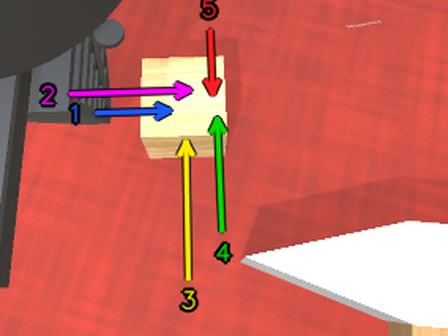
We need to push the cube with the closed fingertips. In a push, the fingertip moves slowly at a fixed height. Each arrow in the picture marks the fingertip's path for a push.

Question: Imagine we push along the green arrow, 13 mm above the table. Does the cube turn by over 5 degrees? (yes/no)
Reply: yes
